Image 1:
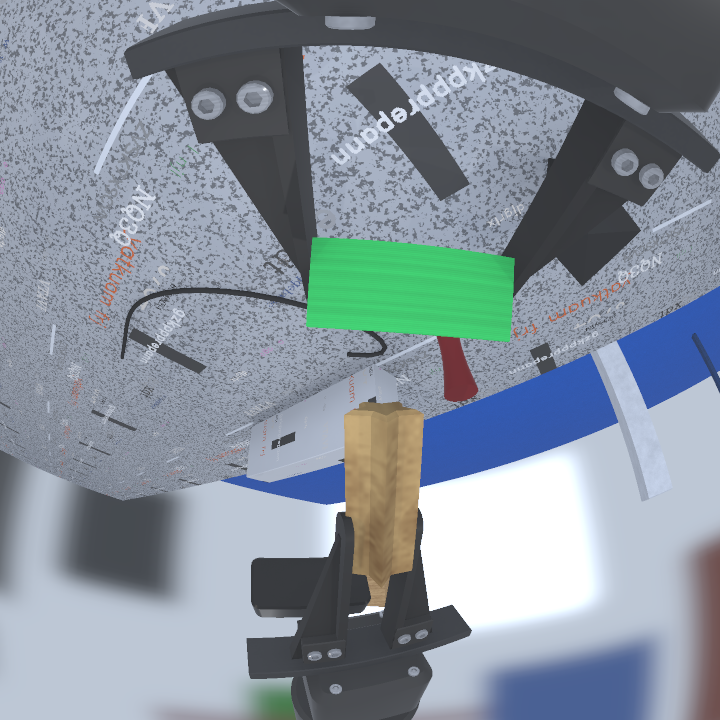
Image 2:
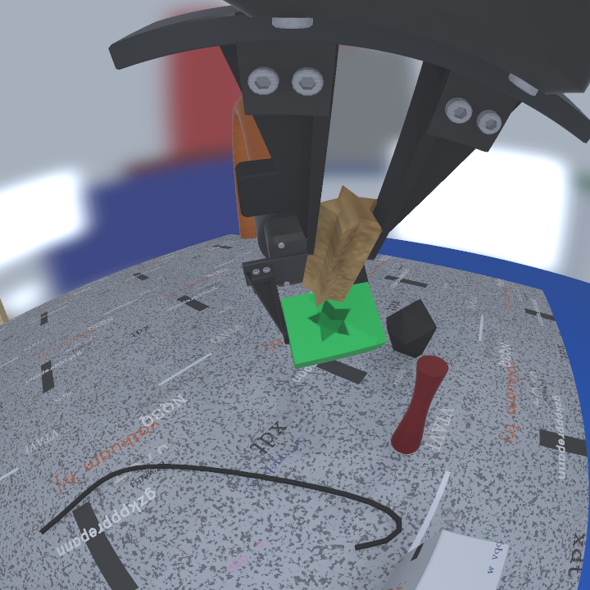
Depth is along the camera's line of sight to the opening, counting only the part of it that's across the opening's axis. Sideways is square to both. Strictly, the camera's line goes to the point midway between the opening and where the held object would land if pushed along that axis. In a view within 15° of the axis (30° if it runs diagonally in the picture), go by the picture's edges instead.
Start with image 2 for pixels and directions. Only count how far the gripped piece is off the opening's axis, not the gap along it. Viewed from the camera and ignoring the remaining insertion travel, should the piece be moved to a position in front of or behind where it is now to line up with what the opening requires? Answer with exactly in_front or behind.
in_front
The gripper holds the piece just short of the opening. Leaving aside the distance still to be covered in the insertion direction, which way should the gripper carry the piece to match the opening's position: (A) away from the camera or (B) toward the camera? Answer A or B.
B
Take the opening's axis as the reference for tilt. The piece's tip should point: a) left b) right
b
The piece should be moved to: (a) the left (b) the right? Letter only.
b
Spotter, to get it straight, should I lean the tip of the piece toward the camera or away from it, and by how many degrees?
Away from the camera, 3°
